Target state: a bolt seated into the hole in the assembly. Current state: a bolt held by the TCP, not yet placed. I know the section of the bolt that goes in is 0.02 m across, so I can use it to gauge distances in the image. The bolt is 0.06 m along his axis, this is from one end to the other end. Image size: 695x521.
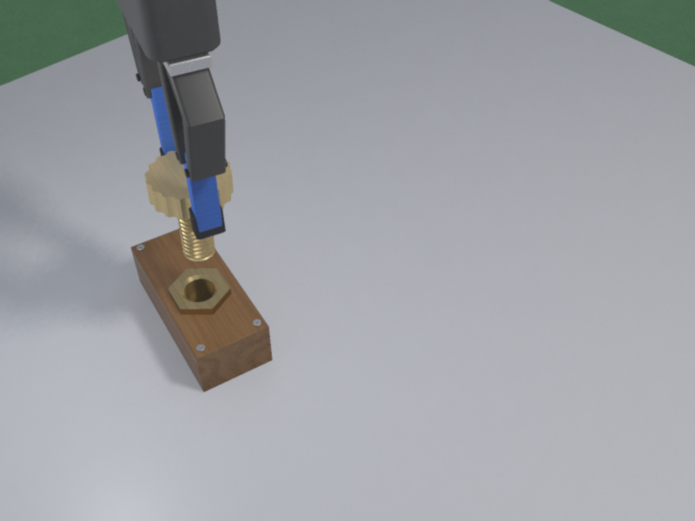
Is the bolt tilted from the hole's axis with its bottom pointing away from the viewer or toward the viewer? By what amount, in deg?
Toward, 2 degrees

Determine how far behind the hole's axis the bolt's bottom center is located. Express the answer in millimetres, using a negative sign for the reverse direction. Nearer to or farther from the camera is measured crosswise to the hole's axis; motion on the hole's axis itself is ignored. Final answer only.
-2

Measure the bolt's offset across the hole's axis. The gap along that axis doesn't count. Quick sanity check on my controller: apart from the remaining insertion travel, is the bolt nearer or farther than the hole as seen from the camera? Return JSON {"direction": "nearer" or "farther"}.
{"direction": "nearer"}

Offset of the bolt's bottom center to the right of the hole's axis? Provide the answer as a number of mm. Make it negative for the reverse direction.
4

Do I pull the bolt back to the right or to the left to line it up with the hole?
left

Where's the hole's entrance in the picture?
(199, 288)

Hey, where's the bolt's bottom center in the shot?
(199, 251)

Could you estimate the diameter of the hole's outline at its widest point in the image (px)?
32 px

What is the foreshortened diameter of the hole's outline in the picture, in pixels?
23 px

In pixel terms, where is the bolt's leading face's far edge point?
(197, 241)

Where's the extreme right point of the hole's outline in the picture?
(214, 285)

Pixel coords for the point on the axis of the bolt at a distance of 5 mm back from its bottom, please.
(198, 245)

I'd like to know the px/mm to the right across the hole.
1.6

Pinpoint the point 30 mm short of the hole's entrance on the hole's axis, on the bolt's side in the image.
(192, 255)

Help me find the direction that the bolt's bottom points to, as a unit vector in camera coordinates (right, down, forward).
[-0.03, 0.72, 0.69]

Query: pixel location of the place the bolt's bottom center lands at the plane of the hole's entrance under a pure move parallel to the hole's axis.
(206, 289)

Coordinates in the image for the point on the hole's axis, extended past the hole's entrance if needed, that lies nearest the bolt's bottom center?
(191, 250)

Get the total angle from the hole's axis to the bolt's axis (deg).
3 degrees
